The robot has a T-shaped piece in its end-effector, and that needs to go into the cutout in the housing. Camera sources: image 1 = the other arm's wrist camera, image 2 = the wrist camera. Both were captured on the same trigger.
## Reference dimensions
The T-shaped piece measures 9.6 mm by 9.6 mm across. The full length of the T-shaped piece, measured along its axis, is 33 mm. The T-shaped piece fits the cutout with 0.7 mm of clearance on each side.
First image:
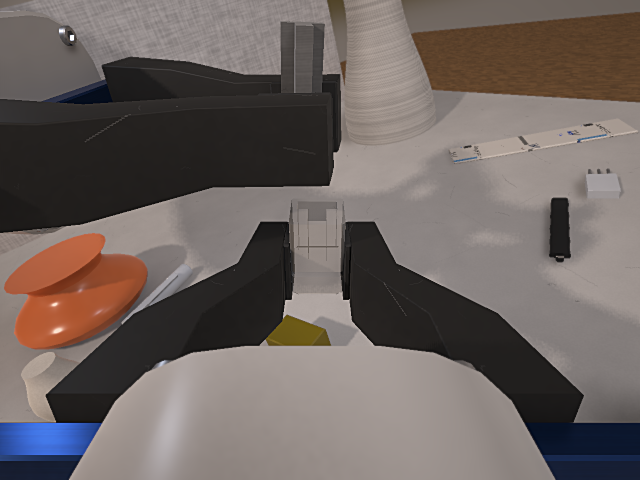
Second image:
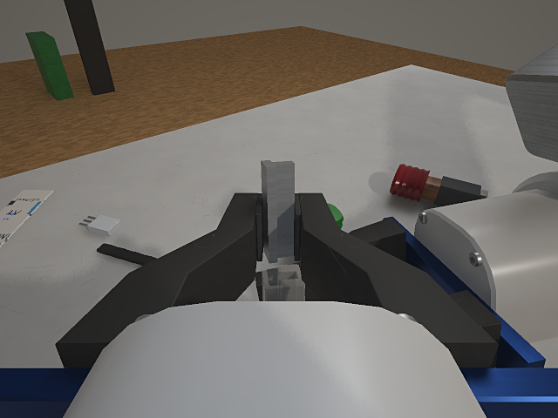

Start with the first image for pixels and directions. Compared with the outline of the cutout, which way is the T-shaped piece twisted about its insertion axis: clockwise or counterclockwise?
It's twisted counterclockwise.

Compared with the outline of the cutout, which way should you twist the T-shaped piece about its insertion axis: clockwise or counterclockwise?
Twist it clockwise.

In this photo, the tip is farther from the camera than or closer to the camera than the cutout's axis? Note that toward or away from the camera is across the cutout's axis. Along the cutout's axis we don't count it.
farther

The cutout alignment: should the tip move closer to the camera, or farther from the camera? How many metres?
closer, 0.0016 m

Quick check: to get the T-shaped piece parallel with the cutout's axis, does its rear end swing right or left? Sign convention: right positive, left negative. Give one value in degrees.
-2.5
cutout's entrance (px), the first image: (317, 210)
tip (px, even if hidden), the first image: (300, 168)
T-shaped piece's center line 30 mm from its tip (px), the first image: (303, 38)
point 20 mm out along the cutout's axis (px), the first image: (316, 138)
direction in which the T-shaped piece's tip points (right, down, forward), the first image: [-0.04, 0.84, 0.55]
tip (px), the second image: (279, 255)
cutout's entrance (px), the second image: (282, 275)
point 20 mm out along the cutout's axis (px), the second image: (282, 227)
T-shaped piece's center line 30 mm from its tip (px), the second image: (278, 171)
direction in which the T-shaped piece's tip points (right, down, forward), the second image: [0.01, 0.94, 0.35]
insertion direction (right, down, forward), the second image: [0.01, 0.92, 0.39]
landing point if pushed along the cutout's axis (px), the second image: (279, 282)
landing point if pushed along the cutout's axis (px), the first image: (301, 207)

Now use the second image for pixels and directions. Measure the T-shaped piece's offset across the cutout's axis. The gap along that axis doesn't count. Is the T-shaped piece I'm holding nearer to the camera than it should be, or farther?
It's nearer than it should be.
